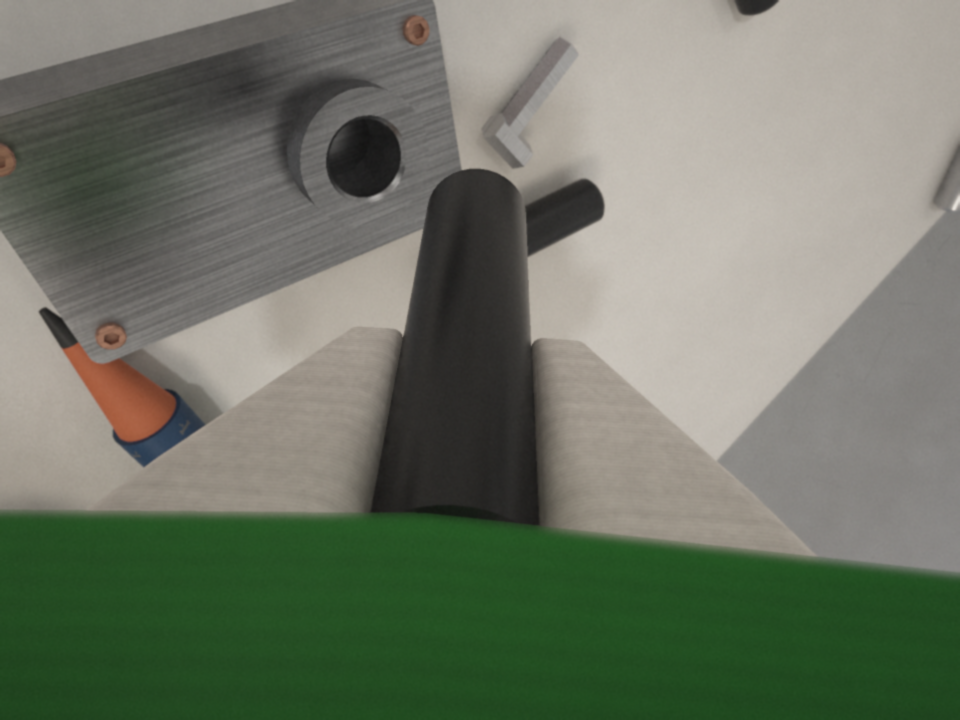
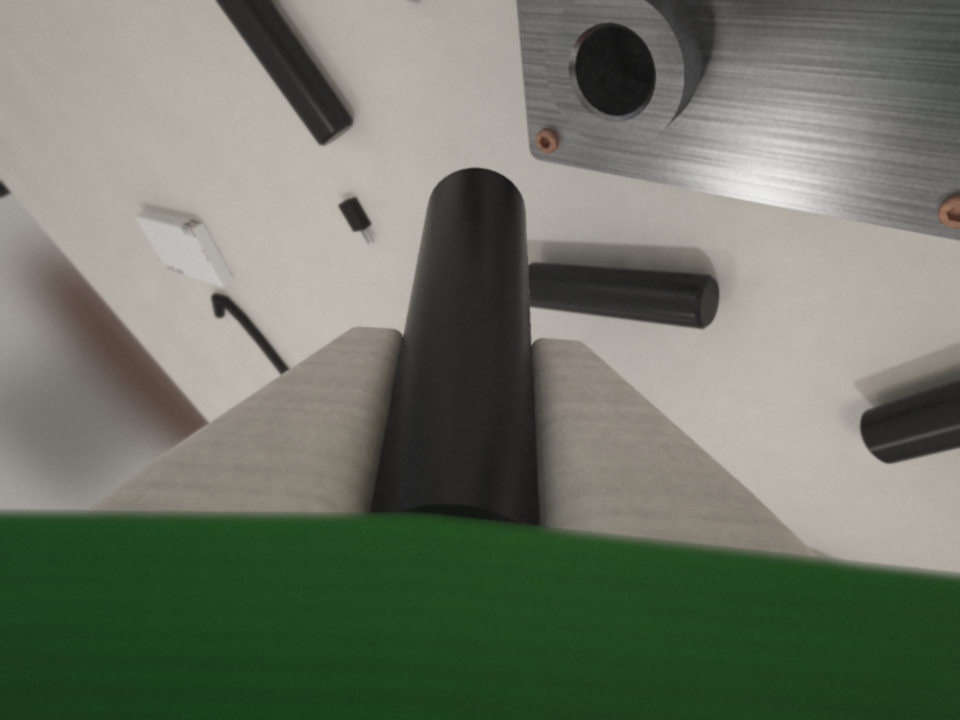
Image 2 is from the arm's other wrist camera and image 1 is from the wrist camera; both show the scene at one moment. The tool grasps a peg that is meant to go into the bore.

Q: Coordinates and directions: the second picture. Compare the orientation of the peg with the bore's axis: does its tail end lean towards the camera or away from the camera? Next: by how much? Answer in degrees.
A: 29 degrees towards
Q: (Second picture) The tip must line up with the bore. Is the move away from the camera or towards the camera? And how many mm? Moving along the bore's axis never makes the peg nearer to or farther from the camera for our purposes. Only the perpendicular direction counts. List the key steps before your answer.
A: The second picture: tip at (476, 210), bore at (610, 74)
The first picture: tip at (476, 211), bore at (367, 160)
Let g be the gap along the axis, d the offset away from the second picture's camera, and s the offset downward in the second picture
s ≈ 3.5 mm
In the second picture it looks 26.1 mm out along the axis: 0.55 g + 0.83 d - 0.02 s = 26.1
In the first picture it looks -2.9 mm across the axis (down is positive): -1.0 d - 0.01 s = -2.9
Solving: g = 43.3 mm, d = 2.9 mm
=> 2.9 mm towards
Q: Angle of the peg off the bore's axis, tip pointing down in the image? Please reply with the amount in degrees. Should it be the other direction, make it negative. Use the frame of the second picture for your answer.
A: -20
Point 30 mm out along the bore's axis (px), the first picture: (440, 210)
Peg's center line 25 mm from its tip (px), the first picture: (469, 312)
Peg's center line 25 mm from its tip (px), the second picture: (469, 311)
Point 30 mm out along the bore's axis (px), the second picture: (520, 145)
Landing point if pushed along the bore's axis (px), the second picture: (610, 99)
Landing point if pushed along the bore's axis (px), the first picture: (362, 138)
